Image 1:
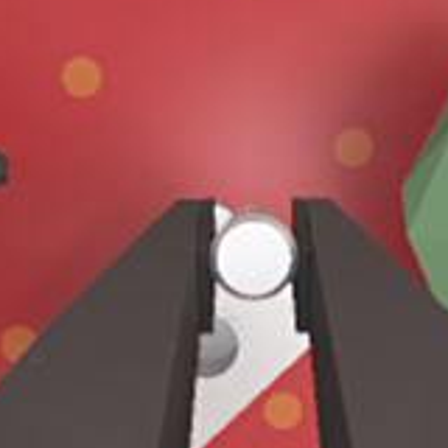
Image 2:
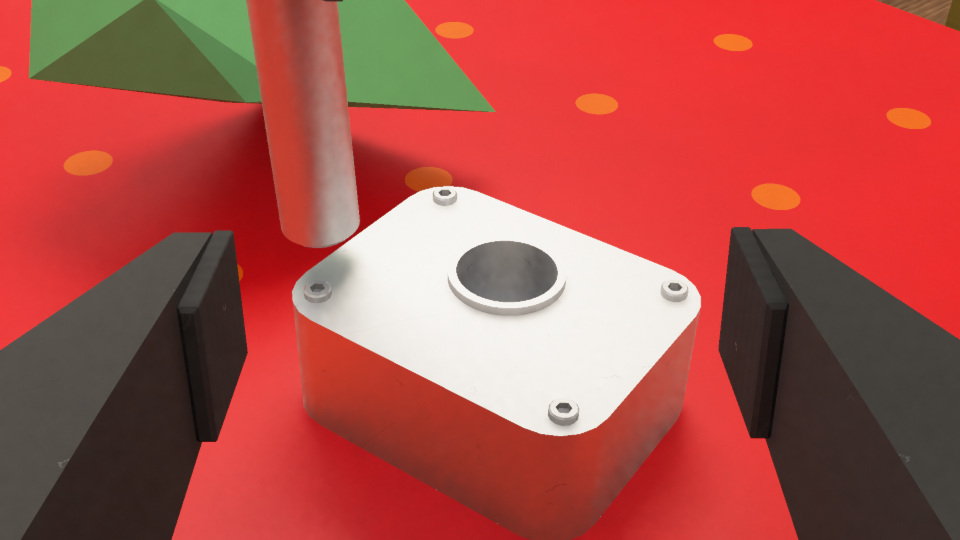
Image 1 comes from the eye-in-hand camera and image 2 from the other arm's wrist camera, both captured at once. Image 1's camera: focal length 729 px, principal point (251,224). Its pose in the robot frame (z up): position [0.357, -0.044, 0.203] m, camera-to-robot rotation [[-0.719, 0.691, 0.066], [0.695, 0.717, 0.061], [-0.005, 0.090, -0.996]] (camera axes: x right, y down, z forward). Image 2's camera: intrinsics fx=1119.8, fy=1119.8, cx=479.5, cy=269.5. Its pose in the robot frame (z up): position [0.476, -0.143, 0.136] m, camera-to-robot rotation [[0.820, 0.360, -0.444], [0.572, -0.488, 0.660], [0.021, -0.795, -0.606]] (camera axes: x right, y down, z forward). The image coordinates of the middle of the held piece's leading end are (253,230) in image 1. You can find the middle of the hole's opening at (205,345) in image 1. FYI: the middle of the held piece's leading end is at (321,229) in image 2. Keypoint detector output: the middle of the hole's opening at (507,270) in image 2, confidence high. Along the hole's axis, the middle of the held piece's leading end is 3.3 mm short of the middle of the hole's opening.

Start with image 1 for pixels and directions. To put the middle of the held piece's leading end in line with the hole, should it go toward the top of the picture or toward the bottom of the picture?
Down
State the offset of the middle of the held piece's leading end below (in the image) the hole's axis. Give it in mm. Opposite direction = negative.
-29.2
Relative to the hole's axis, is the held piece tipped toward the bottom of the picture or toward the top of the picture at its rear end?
Up
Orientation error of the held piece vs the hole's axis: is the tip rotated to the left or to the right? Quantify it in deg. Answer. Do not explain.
0 degrees
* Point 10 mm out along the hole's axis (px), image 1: (202,356)
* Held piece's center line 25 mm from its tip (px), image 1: (253,237)
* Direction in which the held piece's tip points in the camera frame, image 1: [0.00, -0.05, 1.00]
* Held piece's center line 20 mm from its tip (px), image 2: (307,125)
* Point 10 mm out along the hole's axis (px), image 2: (509,220)
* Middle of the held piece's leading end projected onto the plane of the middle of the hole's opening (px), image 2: (322,245)
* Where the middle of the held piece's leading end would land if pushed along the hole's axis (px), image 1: (253,229)
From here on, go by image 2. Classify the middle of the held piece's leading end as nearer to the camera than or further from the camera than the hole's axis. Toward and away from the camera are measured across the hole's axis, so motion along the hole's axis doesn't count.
Further
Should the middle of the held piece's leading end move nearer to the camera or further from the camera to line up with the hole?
Nearer
